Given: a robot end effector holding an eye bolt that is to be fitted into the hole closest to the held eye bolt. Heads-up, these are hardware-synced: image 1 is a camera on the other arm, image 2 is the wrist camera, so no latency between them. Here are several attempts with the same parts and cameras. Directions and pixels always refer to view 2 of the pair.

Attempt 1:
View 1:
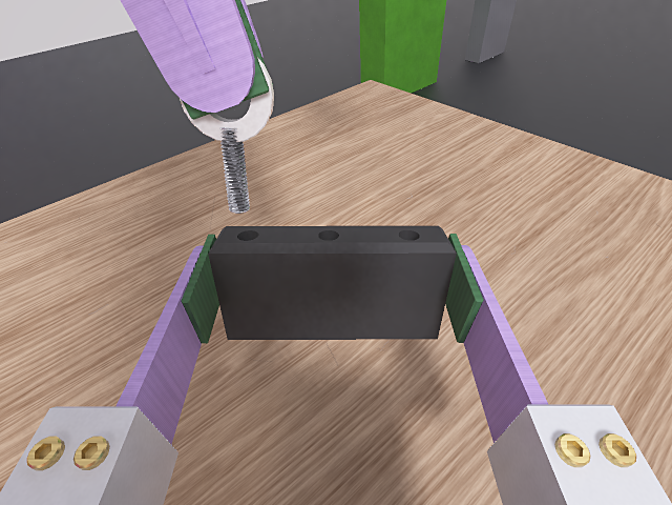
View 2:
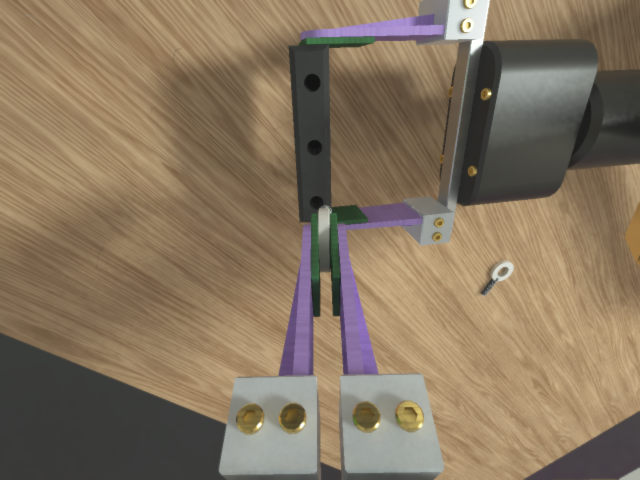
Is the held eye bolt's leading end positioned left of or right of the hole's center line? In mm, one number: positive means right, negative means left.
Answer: 4
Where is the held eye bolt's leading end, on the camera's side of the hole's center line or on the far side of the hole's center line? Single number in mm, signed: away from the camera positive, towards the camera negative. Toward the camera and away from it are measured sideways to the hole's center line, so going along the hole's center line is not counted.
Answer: 0
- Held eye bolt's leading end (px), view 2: [325, 211]
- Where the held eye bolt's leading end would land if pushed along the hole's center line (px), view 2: [325, 203]

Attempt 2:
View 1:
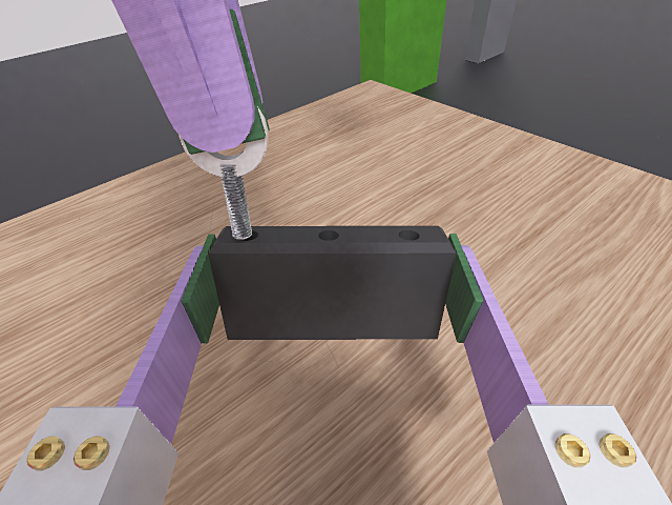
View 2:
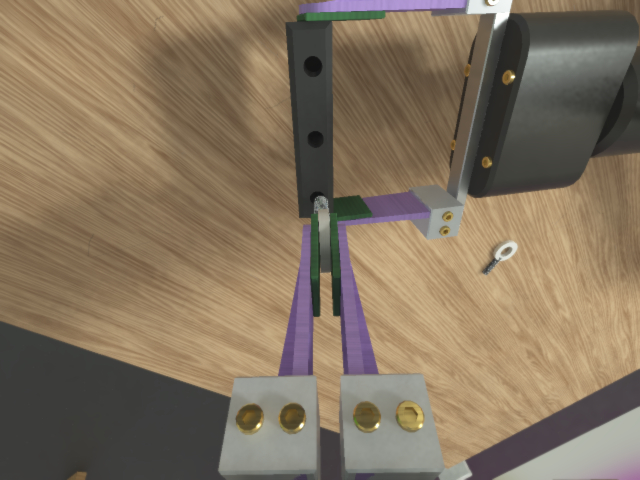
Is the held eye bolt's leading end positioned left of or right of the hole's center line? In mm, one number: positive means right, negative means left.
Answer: 1
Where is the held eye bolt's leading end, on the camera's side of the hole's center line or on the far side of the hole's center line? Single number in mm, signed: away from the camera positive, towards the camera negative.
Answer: 1
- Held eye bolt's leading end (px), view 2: [321, 201]
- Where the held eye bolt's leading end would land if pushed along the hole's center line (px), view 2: [320, 200]
